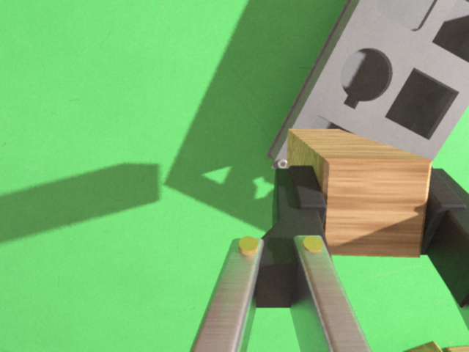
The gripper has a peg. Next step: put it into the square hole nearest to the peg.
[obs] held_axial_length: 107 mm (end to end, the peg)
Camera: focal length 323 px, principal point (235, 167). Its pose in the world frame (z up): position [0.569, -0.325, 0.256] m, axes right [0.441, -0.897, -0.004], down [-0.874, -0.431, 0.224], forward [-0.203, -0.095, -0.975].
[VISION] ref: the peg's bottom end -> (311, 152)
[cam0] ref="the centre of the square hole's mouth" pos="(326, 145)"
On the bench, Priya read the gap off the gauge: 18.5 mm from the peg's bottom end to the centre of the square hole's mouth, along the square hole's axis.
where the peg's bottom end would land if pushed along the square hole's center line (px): (305, 147)

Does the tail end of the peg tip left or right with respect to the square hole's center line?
left

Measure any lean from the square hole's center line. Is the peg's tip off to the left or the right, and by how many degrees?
The right, 3°

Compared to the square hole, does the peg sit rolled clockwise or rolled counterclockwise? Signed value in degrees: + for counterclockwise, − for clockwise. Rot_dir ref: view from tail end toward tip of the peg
26

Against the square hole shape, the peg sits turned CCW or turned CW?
CCW

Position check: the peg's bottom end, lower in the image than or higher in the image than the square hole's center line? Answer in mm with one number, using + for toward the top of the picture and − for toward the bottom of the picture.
-1.4

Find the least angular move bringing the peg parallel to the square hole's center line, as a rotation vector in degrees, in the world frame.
[3, 0, 0]

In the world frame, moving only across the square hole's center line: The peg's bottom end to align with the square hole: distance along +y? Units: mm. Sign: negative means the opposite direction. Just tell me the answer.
-12.3
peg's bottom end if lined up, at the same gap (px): (335, 150)
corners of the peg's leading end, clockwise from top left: (289, 130), (335, 130), (332, 175), (288, 174)

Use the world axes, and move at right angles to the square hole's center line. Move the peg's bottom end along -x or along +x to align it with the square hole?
+x
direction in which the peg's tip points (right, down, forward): [0.06, -0.20, 0.98]
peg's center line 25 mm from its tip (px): (319, 160)
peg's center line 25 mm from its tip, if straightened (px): (321, 161)

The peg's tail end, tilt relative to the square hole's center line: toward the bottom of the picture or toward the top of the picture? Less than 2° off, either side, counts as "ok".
ok

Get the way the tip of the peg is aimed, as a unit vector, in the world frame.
[0.00, -0.06, -1.00]
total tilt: 3°
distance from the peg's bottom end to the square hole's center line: 14.5 mm
